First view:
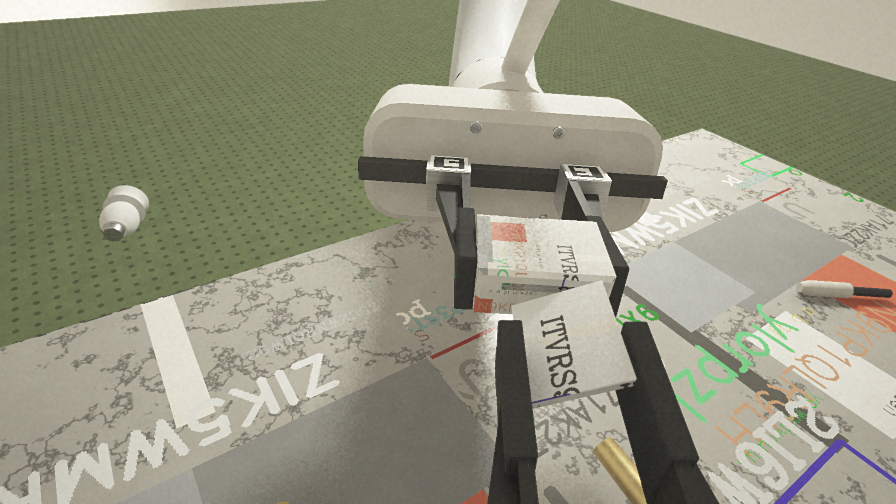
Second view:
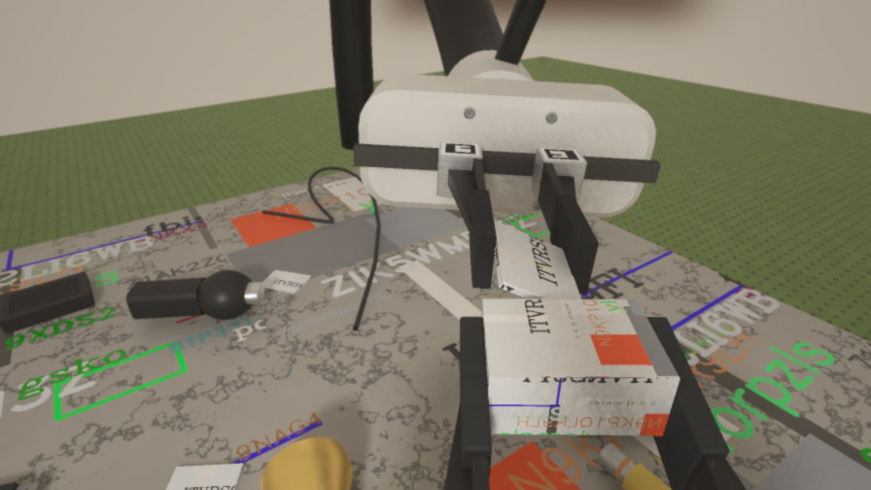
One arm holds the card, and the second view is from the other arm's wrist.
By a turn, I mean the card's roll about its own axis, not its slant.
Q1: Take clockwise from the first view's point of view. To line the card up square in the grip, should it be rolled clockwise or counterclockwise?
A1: clockwise
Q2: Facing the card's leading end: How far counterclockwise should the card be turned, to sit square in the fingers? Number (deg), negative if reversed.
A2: 22
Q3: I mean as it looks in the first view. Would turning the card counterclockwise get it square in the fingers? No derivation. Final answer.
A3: no
